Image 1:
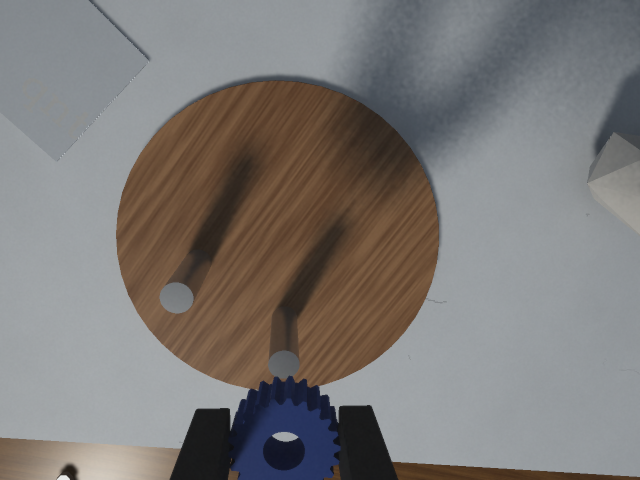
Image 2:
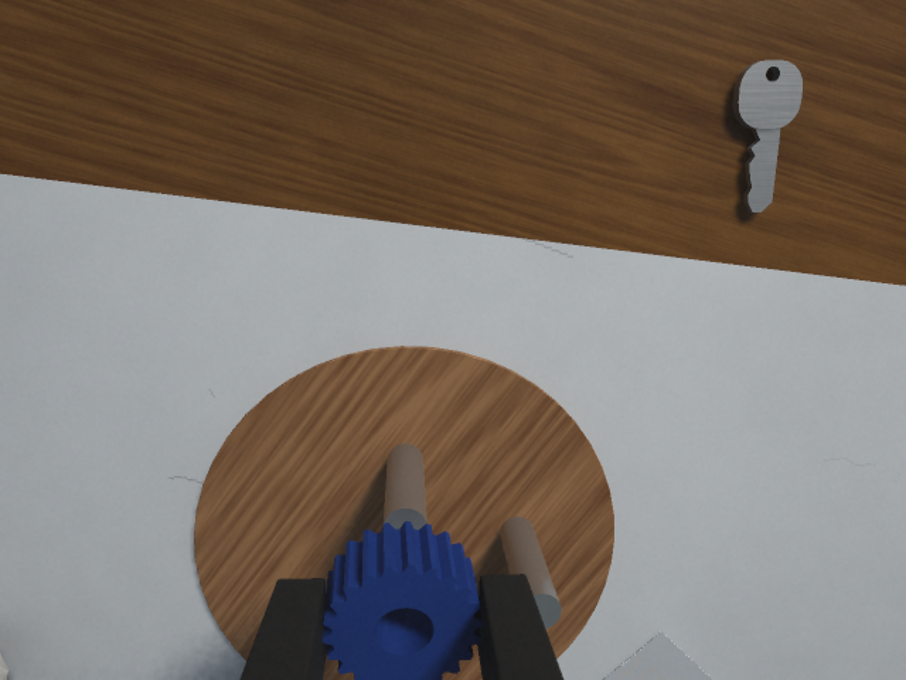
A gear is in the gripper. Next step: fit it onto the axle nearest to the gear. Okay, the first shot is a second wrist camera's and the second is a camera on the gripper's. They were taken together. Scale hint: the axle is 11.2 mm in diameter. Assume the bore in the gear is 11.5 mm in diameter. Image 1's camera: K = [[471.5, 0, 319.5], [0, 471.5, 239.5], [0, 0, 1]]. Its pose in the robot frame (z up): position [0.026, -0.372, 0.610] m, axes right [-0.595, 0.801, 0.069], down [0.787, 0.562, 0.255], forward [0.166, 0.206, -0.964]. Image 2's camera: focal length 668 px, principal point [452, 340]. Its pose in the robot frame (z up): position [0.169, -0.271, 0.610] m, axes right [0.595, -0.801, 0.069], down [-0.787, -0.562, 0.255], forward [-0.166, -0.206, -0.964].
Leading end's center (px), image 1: [286, 424]
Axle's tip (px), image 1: [283, 364]
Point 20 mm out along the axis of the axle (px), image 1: [283, 397]
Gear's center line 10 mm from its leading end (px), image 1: [284, 443]
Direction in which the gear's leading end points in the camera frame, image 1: [-0.03, -0.16, 0.99]
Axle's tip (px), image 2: [405, 528]
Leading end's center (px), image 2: [401, 583]
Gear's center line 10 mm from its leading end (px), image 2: [403, 618]
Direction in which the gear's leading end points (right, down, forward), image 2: [-0.11, -0.35, 0.93]
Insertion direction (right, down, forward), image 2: [-0.07, -0.26, 0.96]
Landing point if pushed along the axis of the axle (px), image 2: [402, 514]
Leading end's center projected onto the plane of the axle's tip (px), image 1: [286, 374]

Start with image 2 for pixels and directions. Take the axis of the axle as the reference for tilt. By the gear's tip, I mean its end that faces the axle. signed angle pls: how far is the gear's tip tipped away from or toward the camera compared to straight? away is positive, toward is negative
-5°

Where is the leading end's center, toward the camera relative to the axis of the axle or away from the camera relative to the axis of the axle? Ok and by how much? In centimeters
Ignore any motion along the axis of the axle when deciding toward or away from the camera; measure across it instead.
0.4 cm toward

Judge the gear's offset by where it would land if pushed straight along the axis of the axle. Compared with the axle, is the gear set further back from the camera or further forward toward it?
Further forward
